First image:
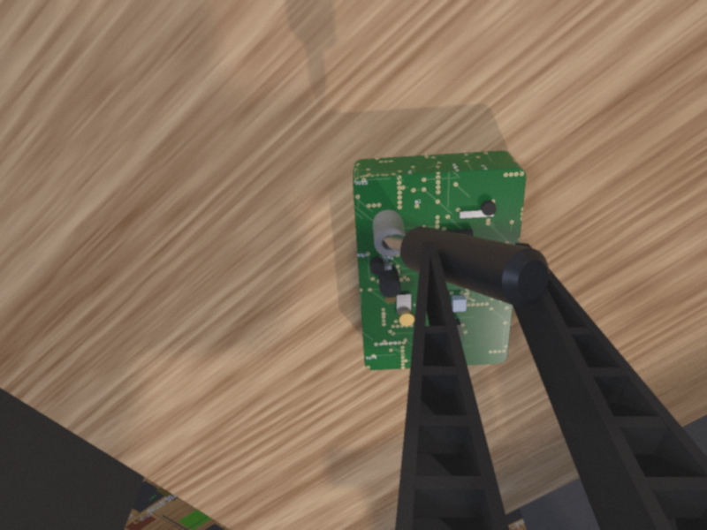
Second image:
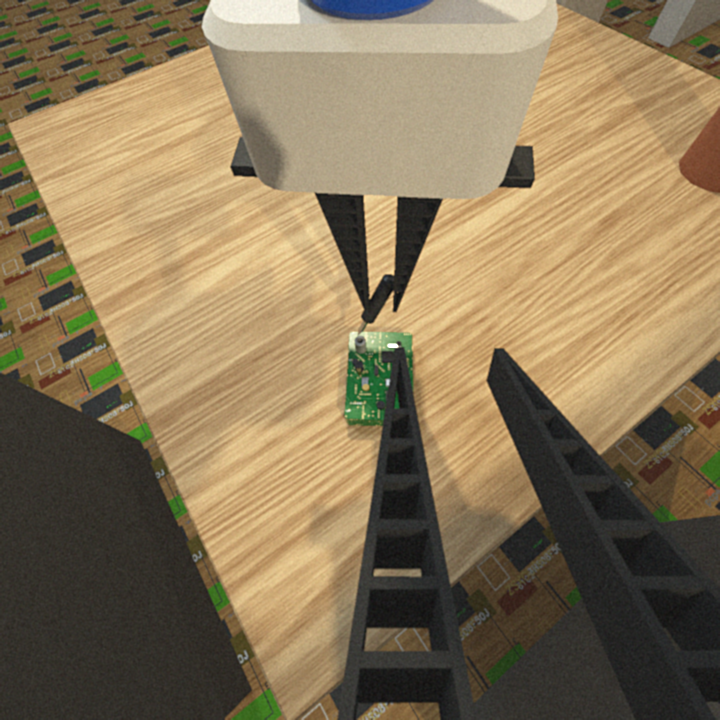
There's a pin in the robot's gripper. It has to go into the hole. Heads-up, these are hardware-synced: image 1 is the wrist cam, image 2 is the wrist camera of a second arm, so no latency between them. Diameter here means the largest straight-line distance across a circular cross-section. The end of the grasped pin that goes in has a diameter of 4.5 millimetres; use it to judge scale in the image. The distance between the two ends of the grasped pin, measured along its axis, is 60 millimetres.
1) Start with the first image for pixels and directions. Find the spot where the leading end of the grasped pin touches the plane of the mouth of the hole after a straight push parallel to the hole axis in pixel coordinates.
(383, 234)
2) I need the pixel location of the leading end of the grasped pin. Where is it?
(384, 238)
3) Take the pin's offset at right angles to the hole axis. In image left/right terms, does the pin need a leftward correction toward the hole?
No
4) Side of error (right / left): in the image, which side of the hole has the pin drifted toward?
Left
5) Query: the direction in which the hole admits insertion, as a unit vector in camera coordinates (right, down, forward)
[-0.01, -0.50, 0.87]
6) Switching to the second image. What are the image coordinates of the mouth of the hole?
(360, 340)
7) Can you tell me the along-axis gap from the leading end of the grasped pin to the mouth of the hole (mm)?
2.7
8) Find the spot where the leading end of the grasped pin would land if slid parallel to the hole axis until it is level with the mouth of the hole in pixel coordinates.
(357, 337)
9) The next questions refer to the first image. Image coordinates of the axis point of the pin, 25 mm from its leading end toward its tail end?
(431, 251)
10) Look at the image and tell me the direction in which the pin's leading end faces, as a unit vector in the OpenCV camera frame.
[-0.42, -0.16, 0.89]
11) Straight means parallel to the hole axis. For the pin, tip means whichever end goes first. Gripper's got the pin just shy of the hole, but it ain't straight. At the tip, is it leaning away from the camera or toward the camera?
Away
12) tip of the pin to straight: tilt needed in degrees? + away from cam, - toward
-15°
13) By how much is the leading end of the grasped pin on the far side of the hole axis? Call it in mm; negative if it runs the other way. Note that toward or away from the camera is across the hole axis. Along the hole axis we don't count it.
-3.2
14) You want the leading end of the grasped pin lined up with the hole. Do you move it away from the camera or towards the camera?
away
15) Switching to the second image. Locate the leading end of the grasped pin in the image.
(357, 335)
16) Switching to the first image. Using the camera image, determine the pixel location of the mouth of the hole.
(390, 243)
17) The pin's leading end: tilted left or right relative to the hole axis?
left
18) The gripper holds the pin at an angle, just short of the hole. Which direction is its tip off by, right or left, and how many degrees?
Left, 27 degrees
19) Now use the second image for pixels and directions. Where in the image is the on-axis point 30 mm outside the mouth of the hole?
(358, 320)
